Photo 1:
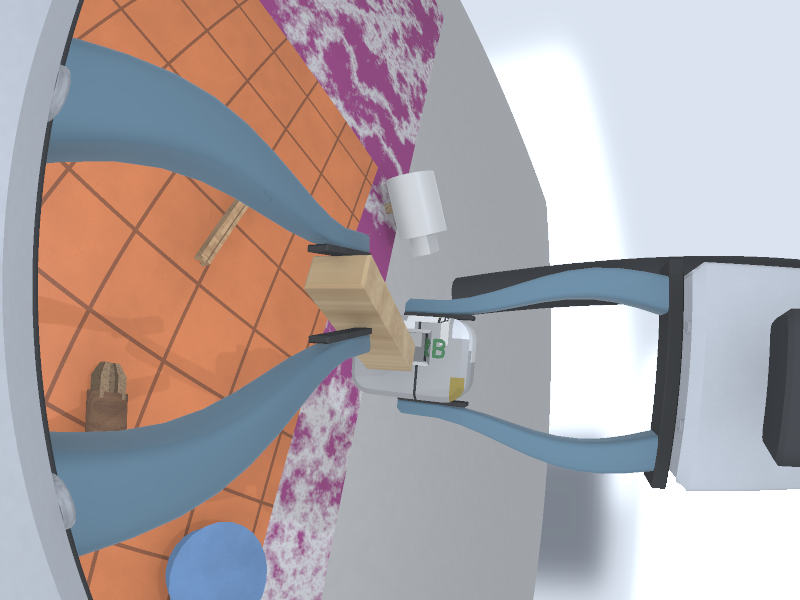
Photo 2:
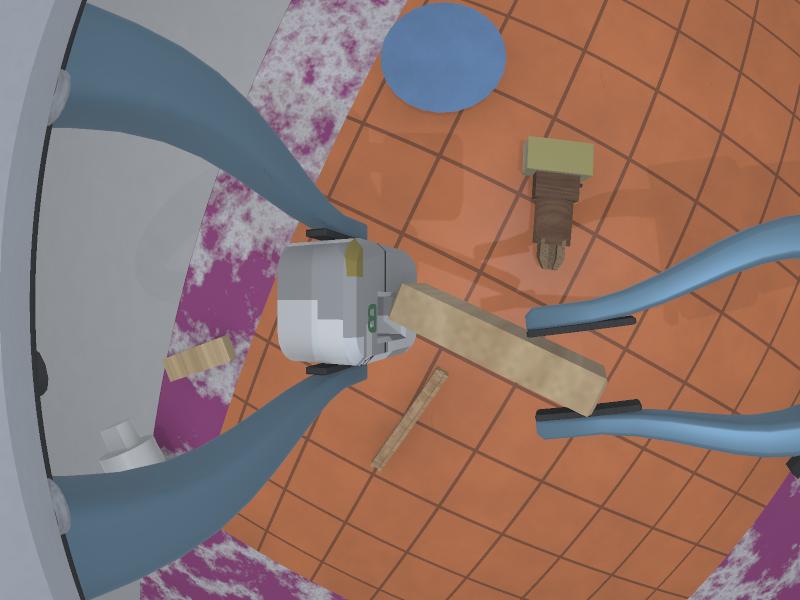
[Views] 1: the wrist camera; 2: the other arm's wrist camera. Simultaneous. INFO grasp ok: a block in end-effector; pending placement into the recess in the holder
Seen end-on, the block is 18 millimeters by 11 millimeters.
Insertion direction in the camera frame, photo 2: [-0.92, 0.00, 0.38]
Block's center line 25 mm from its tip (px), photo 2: (480, 334)
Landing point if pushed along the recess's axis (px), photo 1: (393, 358)
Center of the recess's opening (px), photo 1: (404, 346)
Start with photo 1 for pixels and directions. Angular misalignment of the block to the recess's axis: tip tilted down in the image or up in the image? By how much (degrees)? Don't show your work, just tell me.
24 degrees down
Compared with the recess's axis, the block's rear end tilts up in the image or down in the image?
Up
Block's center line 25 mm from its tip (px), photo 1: (373, 329)
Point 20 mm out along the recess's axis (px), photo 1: (387, 345)
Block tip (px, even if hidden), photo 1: (391, 358)
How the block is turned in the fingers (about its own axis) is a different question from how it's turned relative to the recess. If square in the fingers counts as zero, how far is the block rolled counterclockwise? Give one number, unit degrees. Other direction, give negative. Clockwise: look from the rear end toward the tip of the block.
-1
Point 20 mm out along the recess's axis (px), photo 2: (459, 317)
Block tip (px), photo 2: (405, 299)
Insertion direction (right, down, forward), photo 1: [0.31, 0.11, 0.95]
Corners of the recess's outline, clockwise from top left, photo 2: (379, 296), (404, 297), (404, 334), (379, 338)
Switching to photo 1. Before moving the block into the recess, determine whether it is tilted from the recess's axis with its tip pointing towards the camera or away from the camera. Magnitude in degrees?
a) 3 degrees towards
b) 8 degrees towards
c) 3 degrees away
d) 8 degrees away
c
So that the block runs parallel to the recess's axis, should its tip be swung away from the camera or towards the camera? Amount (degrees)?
3 degrees towards
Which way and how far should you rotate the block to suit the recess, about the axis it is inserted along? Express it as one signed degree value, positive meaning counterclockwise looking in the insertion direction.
-3°
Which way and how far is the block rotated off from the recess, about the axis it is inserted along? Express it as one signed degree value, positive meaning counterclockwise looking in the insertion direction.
+3°
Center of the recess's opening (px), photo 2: (393, 316)
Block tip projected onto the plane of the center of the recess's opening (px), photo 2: (398, 299)
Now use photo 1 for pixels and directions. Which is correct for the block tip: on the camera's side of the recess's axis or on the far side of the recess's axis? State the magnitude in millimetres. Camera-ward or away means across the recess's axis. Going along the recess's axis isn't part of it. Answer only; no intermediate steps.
4.6 mm to the far side
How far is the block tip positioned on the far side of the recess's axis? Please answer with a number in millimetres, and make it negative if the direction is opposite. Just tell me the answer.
4.6
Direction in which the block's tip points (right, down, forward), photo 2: [-0.84, -0.40, 0.36]
